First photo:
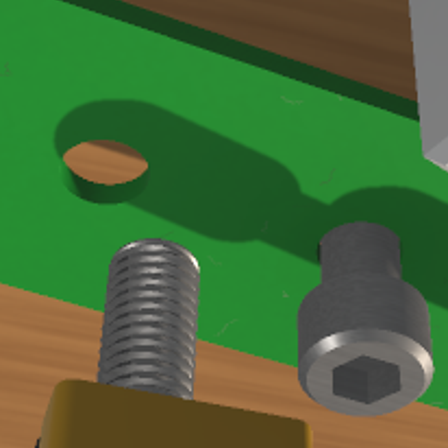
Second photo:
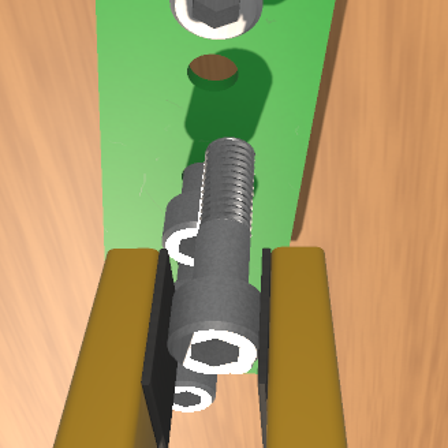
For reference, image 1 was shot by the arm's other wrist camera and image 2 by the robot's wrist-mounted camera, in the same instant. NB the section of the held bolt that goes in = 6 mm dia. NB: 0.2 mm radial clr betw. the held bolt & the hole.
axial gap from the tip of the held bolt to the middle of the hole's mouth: 9.9 mm
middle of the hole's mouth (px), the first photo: (104, 172)
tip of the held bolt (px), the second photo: (230, 152)
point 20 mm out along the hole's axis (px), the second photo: (199, 201)
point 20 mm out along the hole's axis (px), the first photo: (77, 407)
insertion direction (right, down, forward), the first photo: [-0.01, -0.66, 0.76]
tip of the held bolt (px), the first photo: (154, 266)
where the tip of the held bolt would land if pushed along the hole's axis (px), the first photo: (163, 158)
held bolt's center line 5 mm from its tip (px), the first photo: (150, 327)
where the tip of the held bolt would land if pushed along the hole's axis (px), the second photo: (234, 93)
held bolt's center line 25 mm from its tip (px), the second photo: (215, 346)
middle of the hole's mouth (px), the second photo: (212, 73)
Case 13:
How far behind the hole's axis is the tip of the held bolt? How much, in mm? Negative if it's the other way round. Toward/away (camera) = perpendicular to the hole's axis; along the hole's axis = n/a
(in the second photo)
3.2
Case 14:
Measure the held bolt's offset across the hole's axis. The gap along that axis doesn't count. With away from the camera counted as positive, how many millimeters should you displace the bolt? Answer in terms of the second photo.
-3.2 mm
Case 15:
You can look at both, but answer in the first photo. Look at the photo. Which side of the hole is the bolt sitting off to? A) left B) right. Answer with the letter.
B
